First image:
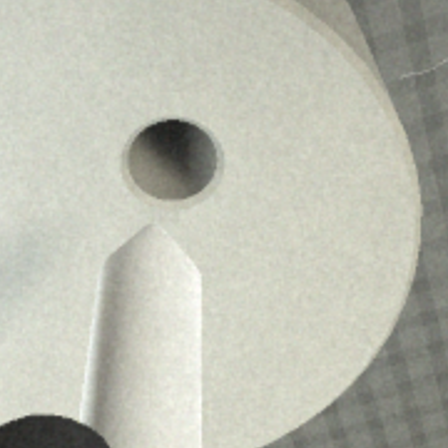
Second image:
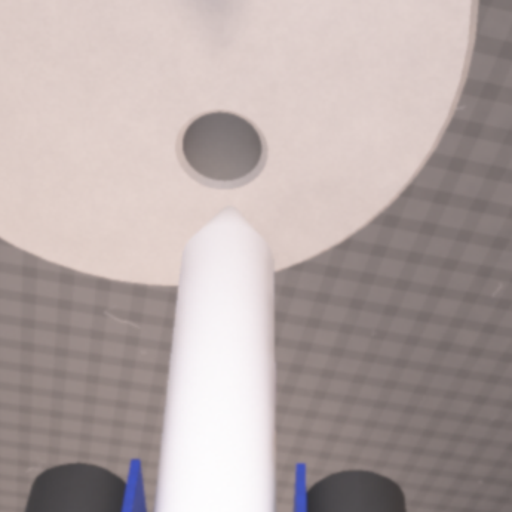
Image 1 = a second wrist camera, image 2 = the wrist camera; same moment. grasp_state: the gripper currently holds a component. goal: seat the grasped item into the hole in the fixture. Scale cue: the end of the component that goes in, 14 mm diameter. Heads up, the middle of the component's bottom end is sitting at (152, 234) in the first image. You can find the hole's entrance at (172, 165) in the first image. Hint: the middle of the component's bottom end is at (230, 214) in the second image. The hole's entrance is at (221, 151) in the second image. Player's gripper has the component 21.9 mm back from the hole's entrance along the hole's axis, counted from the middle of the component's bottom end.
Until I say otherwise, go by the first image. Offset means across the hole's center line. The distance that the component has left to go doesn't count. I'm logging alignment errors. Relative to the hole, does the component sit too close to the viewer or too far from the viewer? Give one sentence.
It sits too close to the viewer.
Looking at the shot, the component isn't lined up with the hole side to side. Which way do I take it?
Right
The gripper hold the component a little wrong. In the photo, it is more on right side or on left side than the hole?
Left side
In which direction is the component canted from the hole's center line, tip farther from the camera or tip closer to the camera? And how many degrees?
0°
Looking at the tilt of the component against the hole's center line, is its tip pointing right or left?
right
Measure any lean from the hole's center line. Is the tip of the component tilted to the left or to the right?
The tip is tilted to the right.
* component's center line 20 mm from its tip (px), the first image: (147, 319)
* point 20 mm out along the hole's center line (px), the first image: (176, 232)
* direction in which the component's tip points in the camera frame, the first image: [0.00, -0.67, 0.74]
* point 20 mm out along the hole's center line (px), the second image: (214, 219)
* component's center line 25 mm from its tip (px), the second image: (225, 316)
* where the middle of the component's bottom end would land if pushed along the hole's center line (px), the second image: (236, 140)
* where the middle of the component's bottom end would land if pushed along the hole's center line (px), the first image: (151, 159)
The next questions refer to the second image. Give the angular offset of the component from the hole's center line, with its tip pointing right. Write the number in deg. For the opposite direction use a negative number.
-1
